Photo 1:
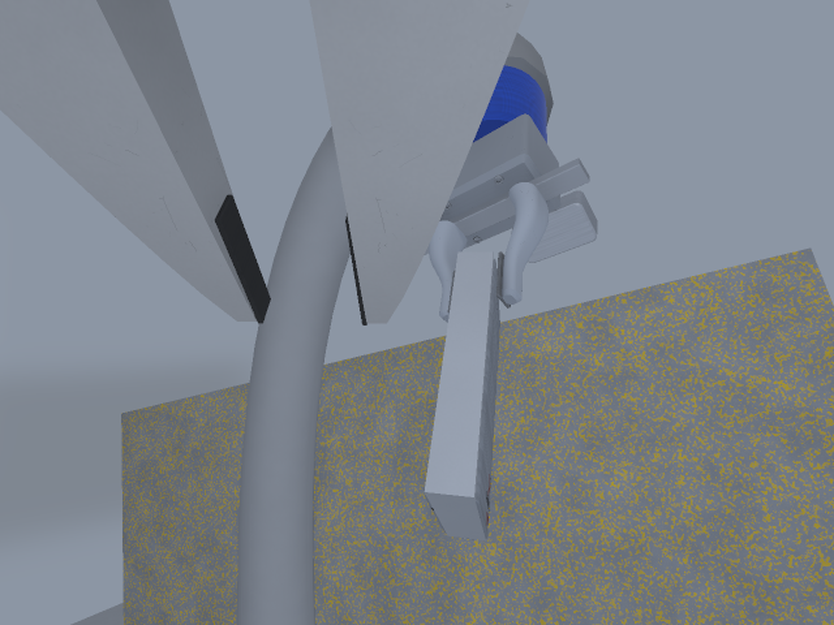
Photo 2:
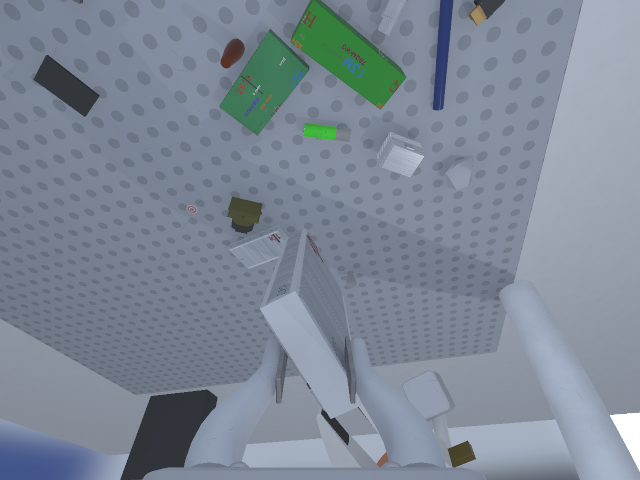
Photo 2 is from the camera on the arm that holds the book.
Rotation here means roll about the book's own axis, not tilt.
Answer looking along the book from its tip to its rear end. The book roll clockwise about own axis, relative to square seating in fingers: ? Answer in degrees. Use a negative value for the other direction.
29

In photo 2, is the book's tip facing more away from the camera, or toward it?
Away

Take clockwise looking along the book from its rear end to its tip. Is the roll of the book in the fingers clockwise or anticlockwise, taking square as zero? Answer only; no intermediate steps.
Anticlockwise
